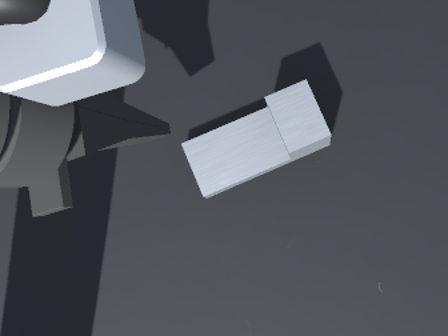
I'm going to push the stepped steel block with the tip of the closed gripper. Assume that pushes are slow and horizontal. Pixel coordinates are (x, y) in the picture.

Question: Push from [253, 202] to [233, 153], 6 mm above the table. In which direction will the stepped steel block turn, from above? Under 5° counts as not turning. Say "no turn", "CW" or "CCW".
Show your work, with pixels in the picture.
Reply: In the picture, it goes mostly up.
The center of mass is at [272, 135].
The push's line passes left of the center of mass.
Pushing up, left of the center of mass, turns it clockwise.
Answer: CW
